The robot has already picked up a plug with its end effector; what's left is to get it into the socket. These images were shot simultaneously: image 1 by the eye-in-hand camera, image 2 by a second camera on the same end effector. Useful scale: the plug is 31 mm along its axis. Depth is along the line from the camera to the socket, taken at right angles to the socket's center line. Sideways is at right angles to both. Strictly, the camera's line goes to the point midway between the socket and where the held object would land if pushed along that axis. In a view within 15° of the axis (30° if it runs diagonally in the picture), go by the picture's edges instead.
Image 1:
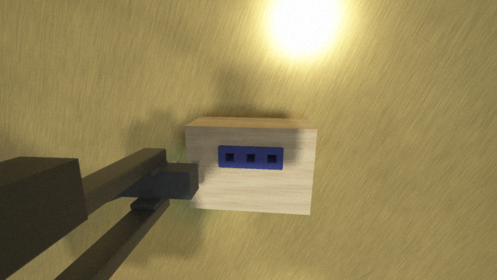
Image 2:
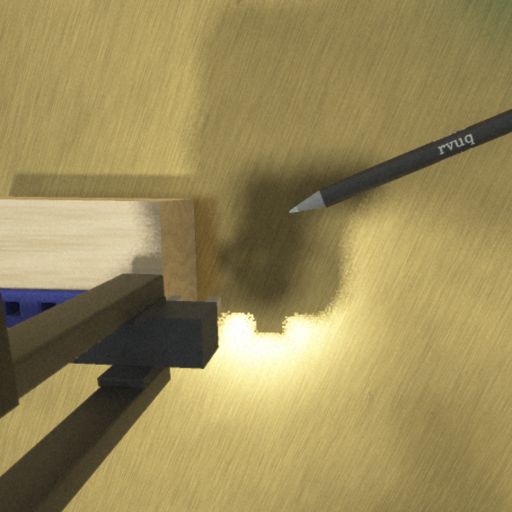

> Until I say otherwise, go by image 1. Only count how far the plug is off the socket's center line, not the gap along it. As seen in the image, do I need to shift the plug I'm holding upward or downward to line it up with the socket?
upward
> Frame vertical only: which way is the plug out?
Toward the bottom
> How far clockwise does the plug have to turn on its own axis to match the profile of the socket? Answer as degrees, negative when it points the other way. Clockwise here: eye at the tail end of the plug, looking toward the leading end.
0
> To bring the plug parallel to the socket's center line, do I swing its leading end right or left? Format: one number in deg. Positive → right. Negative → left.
1
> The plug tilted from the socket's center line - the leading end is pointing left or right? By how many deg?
1° left
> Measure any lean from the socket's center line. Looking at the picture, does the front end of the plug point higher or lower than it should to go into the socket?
lower
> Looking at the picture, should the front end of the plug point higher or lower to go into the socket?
higher
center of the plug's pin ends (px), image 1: (176, 163)
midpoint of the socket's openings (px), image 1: (250, 158)
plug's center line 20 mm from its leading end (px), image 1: (160, 175)
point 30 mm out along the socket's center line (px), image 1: (244, 182)
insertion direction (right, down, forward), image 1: [0.10, -0.27, 0.96]
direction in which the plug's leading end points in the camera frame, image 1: [0.07, -0.22, 0.97]
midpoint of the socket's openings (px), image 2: (47, 310)
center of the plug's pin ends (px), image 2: (177, 301)
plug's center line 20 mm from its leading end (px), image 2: (148, 324)
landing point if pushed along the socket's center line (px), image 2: (178, 300)
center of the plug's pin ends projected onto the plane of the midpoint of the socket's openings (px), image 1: (176, 162)
